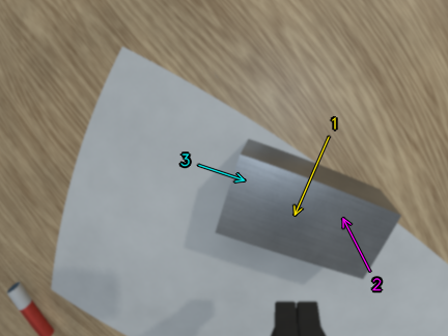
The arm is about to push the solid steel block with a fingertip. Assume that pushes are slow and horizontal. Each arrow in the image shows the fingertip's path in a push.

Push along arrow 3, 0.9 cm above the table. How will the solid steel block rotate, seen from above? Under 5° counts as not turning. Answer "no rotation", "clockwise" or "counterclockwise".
no rotation

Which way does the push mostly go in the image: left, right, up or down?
right
